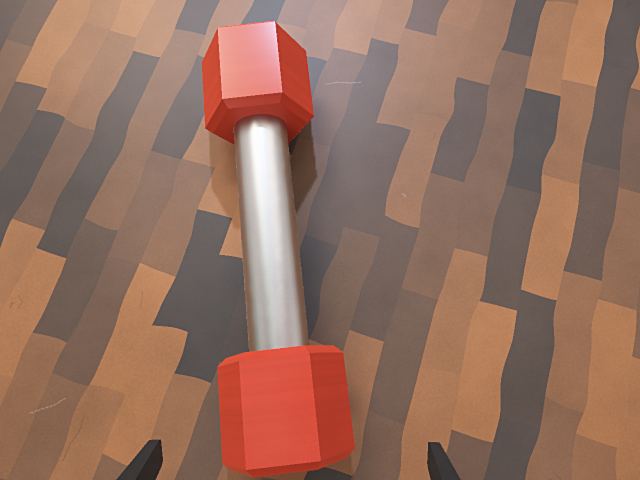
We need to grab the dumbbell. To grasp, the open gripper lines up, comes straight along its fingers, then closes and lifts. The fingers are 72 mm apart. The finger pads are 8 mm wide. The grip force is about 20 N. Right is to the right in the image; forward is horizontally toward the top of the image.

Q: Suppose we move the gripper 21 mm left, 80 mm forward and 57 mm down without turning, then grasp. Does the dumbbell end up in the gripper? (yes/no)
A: yes

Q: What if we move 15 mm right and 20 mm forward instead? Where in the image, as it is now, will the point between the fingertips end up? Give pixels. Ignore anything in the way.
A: (346, 375)

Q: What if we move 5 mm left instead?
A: (276, 451)

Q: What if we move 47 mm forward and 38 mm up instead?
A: (284, 244)

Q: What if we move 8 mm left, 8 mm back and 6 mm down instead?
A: (266, 478)
